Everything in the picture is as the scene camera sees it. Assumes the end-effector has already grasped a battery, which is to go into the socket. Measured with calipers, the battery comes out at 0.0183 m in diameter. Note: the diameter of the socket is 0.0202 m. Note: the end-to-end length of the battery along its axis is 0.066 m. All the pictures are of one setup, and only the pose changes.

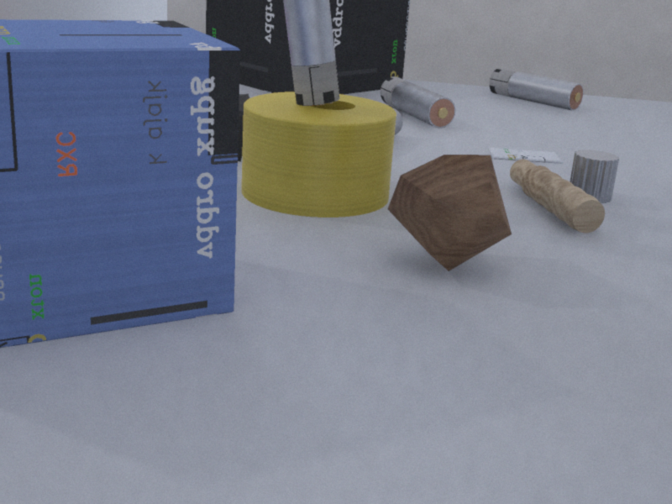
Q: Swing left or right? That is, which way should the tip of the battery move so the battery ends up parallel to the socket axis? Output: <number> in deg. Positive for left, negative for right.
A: 10
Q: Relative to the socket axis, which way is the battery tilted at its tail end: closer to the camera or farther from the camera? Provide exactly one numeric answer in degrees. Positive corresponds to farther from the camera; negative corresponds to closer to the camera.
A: 2
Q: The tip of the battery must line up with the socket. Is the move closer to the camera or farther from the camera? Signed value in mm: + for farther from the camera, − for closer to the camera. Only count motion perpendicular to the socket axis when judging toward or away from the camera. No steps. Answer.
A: 4
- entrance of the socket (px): (331, 104)

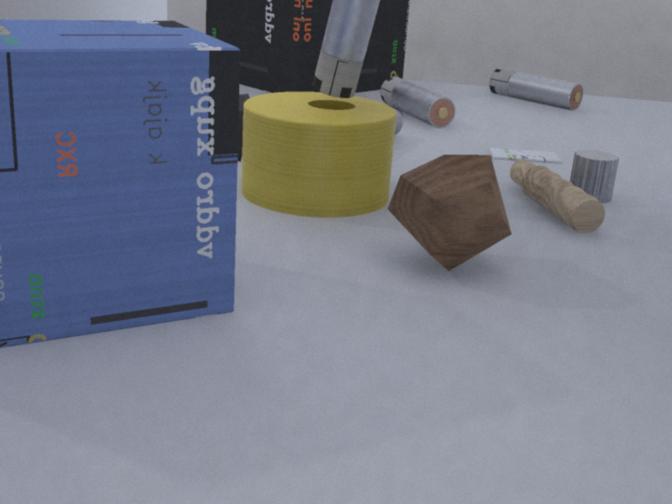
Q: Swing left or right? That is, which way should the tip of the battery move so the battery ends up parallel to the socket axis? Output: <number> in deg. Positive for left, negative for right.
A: -10
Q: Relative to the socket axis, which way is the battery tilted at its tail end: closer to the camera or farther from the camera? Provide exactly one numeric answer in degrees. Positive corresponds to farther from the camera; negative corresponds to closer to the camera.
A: -6
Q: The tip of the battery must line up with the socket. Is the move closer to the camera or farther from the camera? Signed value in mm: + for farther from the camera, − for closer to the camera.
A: -4
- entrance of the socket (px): (331, 104)

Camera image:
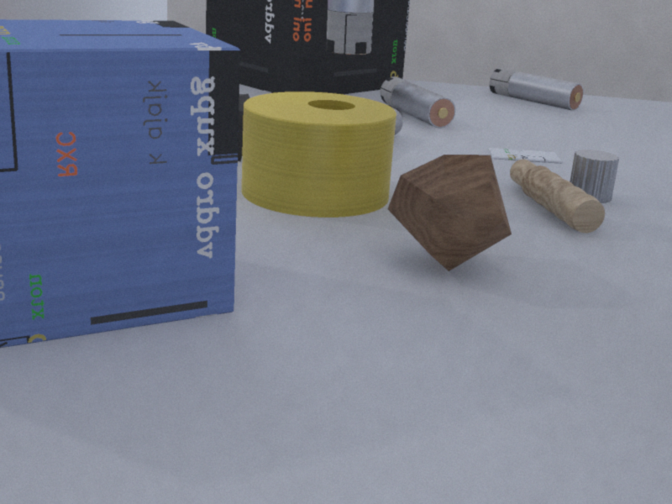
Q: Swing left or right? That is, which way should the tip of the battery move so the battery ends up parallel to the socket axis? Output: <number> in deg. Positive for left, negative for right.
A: 1
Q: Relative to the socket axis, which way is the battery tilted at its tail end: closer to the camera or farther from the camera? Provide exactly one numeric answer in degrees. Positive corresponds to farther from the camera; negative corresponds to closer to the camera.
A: 0
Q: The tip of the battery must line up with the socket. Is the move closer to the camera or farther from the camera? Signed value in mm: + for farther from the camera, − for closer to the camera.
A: 4
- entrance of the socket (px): (331, 104)

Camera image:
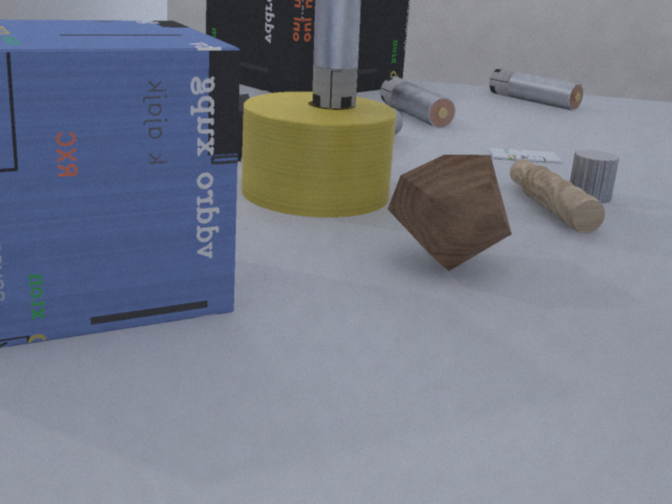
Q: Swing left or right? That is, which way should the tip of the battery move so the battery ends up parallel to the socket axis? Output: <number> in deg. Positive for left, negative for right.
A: 2
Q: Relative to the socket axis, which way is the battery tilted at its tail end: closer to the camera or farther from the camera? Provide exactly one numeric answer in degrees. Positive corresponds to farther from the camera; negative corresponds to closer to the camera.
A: 0
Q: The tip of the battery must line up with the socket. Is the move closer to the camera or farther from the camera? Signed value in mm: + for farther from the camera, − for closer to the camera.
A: 2
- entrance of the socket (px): (331, 104)

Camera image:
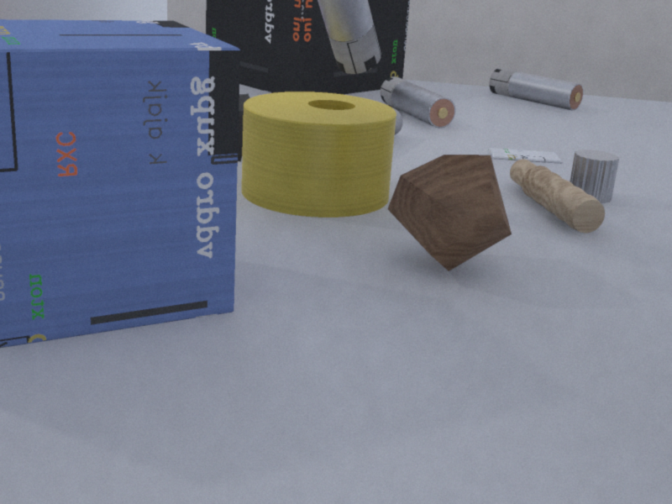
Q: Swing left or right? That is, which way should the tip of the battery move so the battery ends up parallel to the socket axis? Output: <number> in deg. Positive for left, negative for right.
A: 16
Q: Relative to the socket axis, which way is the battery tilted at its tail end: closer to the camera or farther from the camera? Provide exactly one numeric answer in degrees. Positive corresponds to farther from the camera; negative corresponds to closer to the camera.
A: -29
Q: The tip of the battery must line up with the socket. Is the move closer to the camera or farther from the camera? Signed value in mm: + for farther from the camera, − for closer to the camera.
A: 6
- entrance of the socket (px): (331, 104)

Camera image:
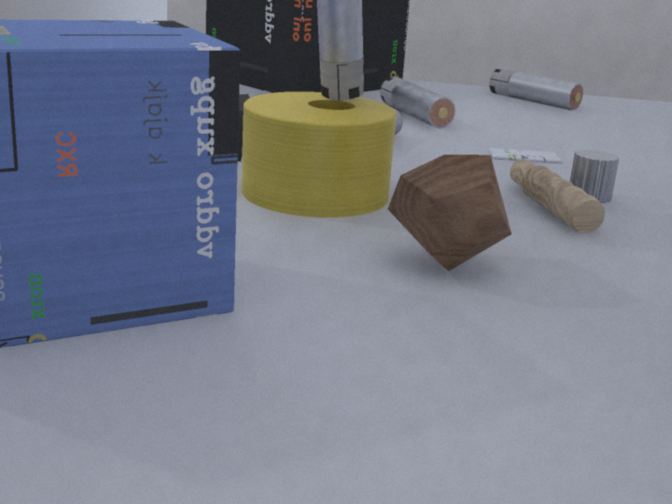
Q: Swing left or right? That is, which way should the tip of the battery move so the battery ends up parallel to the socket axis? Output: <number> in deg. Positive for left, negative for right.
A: 6
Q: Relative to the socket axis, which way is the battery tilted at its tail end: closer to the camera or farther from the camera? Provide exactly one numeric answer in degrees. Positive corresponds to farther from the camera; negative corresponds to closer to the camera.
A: -9
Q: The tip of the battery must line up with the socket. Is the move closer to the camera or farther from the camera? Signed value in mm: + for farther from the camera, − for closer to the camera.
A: -9
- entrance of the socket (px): (331, 104)

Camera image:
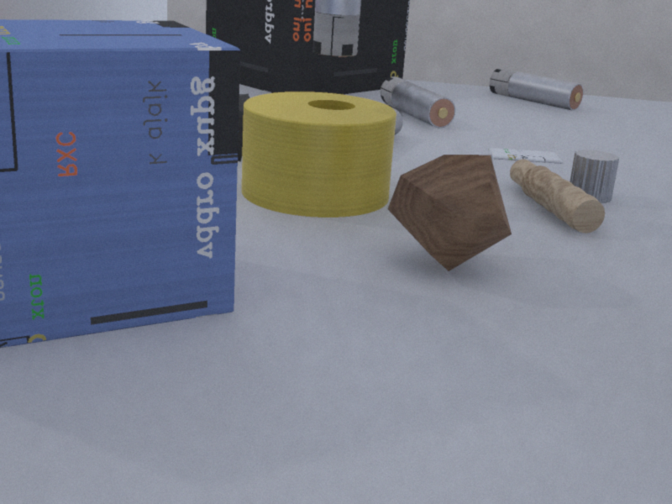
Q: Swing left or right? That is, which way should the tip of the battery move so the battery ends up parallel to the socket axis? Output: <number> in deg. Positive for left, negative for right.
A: 0
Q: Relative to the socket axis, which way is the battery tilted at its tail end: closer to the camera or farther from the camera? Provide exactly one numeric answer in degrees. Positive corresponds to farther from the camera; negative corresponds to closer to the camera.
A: 0
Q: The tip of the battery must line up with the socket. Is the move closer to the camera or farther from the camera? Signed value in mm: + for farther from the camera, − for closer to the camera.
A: 0
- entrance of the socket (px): (331, 104)

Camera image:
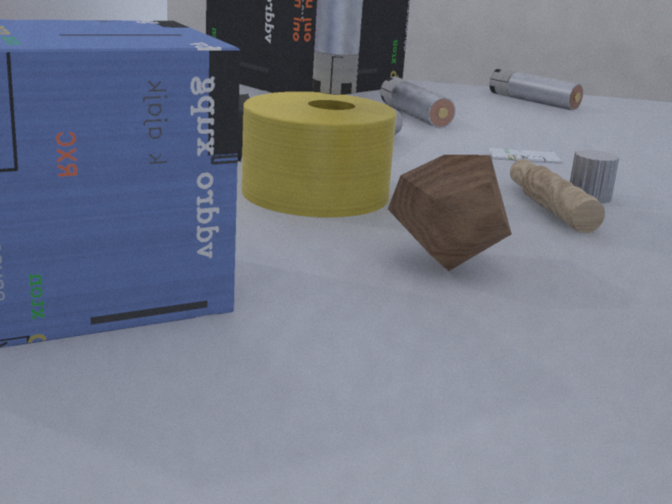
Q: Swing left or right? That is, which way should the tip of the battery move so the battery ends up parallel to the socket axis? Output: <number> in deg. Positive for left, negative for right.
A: 0
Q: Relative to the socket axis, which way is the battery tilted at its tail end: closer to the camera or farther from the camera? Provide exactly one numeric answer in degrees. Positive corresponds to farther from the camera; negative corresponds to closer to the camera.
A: 0
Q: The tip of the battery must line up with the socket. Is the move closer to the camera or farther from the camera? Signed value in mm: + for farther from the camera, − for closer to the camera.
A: 0
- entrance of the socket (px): (331, 104)
